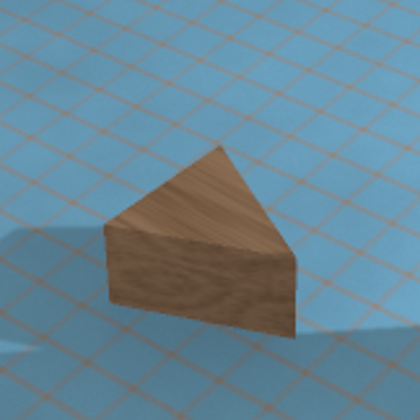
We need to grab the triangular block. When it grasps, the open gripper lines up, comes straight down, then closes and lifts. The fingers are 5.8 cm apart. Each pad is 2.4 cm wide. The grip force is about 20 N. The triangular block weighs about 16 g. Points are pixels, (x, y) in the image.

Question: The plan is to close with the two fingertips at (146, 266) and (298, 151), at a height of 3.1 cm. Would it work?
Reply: No
